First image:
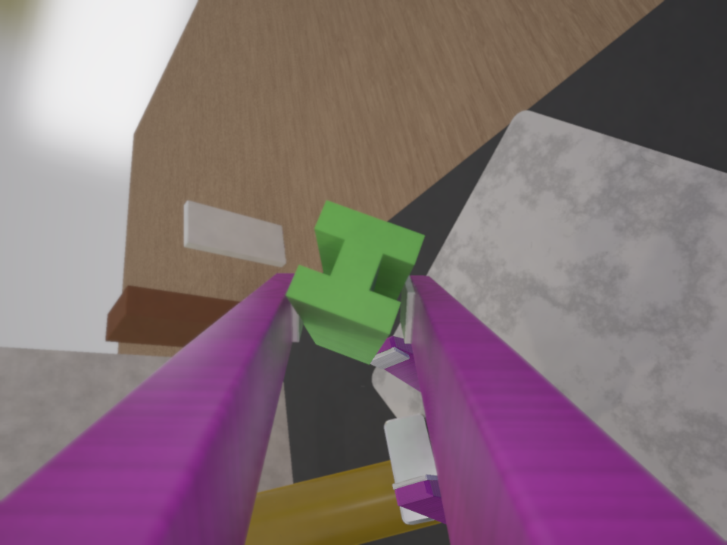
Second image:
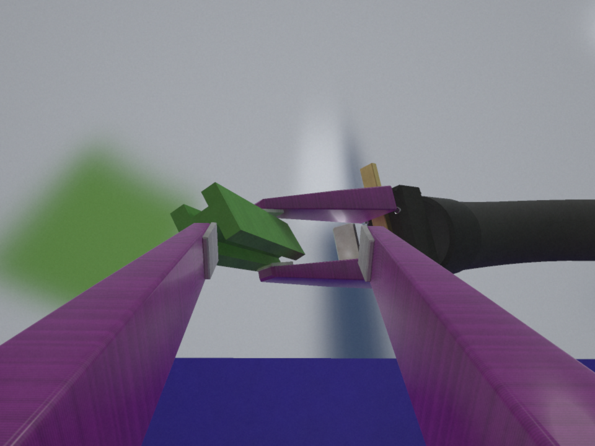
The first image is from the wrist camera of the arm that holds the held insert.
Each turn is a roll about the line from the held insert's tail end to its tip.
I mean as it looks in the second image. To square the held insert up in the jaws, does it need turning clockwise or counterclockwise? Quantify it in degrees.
20 degrees clockwise

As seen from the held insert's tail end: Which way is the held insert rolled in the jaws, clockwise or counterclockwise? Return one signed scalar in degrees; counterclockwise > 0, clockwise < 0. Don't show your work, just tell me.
-20

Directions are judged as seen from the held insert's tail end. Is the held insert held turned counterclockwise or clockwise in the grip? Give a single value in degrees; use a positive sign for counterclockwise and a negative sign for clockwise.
-20
